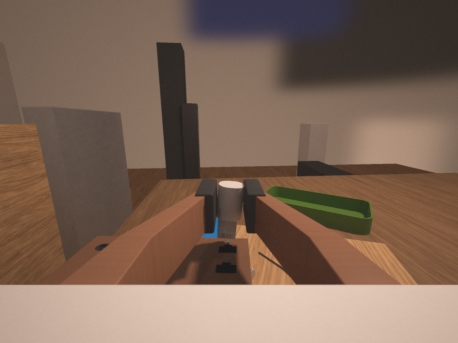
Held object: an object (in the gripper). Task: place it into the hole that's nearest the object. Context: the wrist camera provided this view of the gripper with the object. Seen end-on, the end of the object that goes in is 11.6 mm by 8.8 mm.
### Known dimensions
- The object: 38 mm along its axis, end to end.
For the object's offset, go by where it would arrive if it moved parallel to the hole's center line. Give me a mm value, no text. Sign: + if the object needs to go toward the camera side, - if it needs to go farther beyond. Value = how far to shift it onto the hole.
6

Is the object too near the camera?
No

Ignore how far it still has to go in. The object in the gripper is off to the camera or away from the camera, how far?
Away from the camera, 6 mm.

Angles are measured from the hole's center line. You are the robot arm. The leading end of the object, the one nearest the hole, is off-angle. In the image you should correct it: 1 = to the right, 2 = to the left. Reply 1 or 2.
1
